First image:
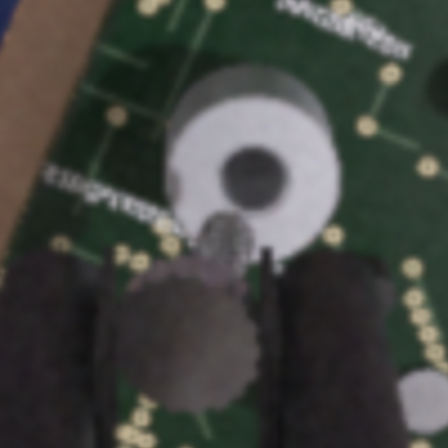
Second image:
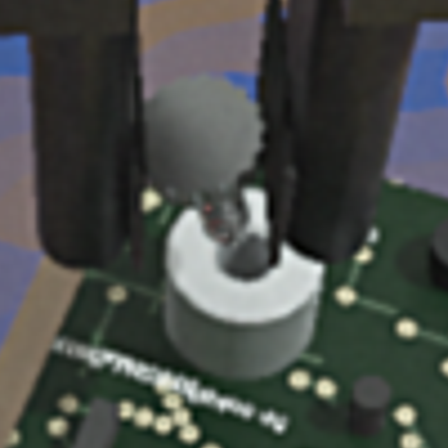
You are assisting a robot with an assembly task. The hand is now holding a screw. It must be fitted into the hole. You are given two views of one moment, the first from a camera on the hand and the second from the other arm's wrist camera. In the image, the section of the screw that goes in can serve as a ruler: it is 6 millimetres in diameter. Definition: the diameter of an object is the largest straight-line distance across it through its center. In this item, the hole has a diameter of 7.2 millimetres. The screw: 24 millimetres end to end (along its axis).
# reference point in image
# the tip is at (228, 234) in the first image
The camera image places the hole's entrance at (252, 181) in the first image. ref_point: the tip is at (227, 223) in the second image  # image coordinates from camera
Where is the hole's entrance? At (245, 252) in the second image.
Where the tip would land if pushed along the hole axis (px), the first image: (226, 202)
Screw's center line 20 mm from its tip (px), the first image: (191, 326)
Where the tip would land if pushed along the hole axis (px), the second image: (223, 270)
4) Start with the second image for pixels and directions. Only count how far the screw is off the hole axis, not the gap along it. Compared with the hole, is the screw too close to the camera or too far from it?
Too close
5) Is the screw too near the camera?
Yes
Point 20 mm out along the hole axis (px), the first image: (259, 241)
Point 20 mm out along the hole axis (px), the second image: (254, 161)
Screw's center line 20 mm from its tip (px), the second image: (201, 148)
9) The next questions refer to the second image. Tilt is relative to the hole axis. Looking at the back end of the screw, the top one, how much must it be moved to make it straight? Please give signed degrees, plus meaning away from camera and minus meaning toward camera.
+8.7°
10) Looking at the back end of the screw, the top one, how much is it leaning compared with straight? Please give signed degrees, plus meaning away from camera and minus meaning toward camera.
-8.7°
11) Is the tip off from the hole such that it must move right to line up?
Yes
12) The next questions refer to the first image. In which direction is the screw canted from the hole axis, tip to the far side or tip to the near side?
Near side
